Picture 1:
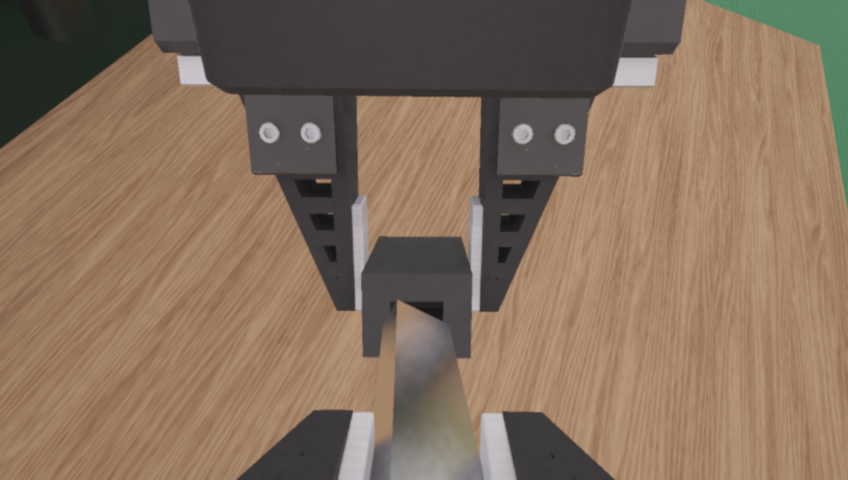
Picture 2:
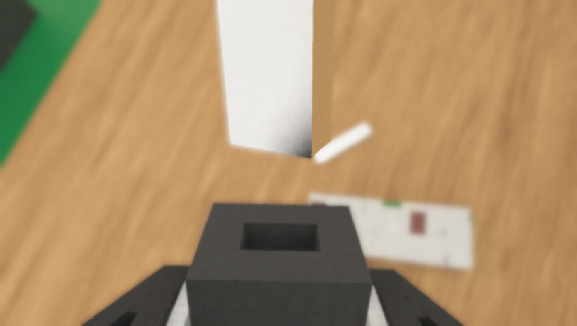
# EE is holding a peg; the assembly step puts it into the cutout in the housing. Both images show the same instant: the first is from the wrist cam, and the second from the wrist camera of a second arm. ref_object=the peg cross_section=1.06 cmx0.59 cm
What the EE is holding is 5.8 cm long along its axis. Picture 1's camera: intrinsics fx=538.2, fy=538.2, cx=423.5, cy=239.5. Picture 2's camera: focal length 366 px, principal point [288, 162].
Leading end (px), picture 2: [280, 142]
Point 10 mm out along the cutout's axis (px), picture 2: [281, 176]
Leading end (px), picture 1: [415, 325]
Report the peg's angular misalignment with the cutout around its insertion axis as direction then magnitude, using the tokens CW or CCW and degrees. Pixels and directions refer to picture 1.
CW 27.2
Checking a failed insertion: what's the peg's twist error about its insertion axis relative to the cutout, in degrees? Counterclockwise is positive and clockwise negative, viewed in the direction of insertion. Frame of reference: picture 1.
-27.2°
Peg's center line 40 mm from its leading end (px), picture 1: [423, 452]
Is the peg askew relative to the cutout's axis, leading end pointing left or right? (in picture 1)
Left
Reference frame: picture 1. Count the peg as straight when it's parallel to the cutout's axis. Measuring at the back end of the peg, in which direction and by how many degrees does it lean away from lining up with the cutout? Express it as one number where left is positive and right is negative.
-2.7°
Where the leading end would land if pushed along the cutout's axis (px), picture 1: [417, 298]
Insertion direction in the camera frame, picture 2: [-0.03, 0.91, 0.42]
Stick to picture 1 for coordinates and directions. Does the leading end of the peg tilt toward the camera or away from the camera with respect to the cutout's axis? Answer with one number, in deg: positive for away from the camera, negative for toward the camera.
0.5
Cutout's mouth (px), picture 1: [416, 316]
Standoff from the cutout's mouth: 16.8 mm
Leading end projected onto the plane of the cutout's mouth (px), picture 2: [278, 254]
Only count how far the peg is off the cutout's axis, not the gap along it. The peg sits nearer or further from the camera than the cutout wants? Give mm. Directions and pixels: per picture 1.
Nearer, 4.2 mm.
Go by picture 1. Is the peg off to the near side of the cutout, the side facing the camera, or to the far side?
near
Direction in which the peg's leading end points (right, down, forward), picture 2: [0.02, 0.91, 0.42]
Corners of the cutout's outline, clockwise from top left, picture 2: [244, 222], [317, 224], [320, 251], [239, 249]
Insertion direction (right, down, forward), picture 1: [0.01, -0.20, 0.98]
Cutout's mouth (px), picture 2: [280, 236]
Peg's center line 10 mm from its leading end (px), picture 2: [278, 57]
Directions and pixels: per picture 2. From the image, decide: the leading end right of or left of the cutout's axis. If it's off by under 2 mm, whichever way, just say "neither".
neither
